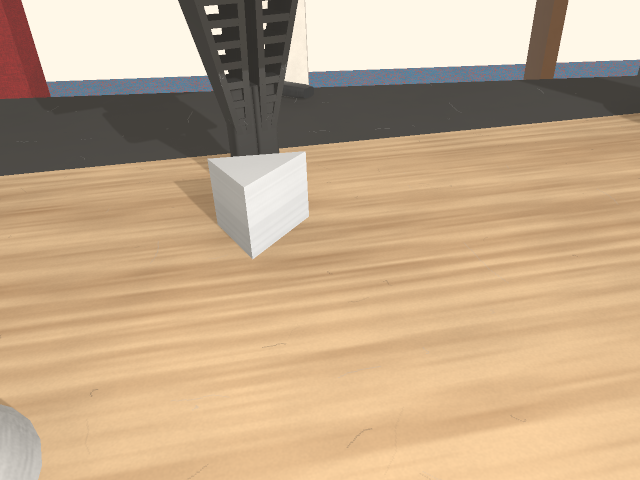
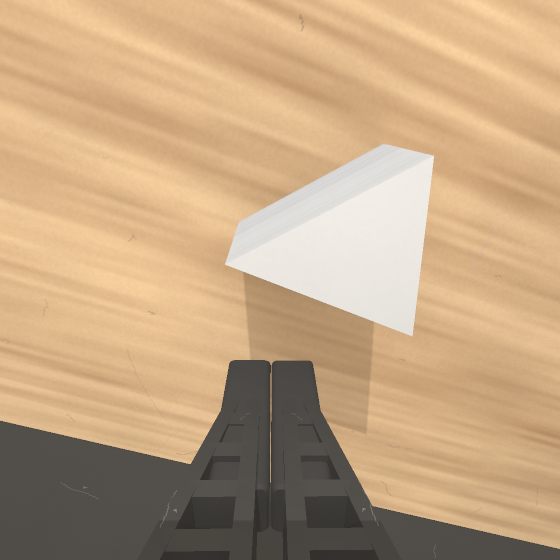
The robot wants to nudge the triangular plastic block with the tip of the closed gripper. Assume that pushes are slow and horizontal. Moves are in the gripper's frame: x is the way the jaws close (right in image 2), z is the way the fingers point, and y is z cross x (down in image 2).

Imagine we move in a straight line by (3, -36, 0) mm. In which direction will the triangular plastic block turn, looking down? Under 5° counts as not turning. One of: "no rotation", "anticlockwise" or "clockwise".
clockwise
